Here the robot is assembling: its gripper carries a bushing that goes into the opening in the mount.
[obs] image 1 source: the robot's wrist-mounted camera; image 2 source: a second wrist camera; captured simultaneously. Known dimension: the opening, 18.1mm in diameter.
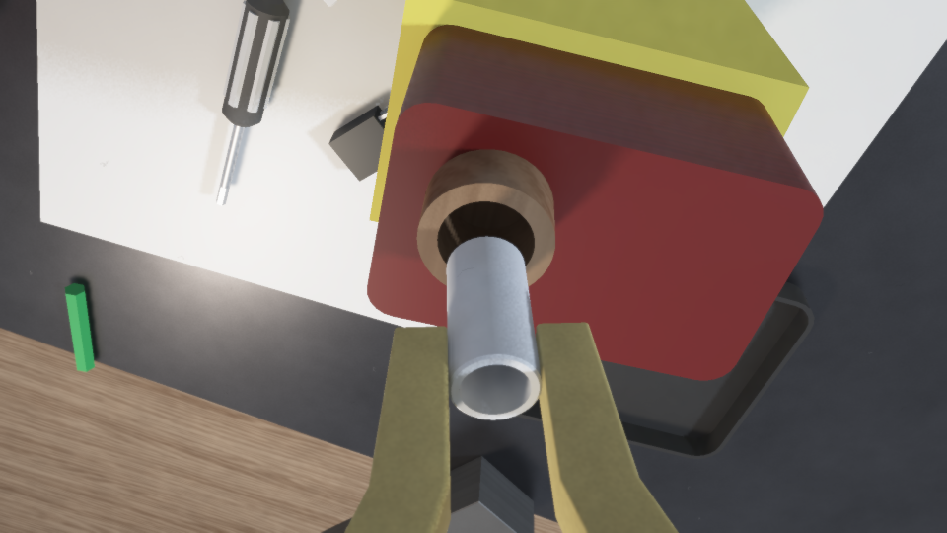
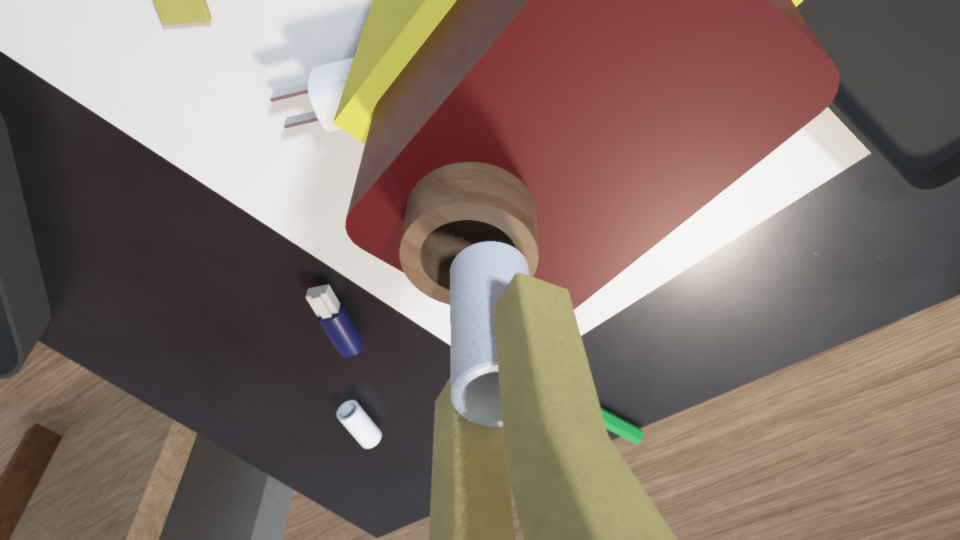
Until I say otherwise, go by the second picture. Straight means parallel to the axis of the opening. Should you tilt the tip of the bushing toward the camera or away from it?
toward
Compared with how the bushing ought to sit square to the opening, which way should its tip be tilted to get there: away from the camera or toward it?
Toward it
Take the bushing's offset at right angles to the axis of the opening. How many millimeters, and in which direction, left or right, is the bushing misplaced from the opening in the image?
3.9 mm, right
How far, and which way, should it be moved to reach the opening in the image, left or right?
3.9 mm left
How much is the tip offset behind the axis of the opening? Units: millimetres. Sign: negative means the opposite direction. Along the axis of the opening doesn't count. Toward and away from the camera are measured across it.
1.6
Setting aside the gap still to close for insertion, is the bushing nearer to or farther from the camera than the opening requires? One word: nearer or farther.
farther
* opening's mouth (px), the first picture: (485, 243)
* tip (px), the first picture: (485, 268)
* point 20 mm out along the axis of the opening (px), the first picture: (480, 312)
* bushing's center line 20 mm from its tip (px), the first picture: (491, 342)
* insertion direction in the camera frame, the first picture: [0.06, -0.59, 0.80]
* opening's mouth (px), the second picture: (468, 258)
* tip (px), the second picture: (489, 273)
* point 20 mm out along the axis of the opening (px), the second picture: (464, 338)
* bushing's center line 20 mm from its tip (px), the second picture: (494, 349)
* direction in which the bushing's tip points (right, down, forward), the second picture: [-0.04, -0.61, 0.79]
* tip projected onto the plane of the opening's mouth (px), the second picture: (489, 265)
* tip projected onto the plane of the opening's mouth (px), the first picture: (486, 261)
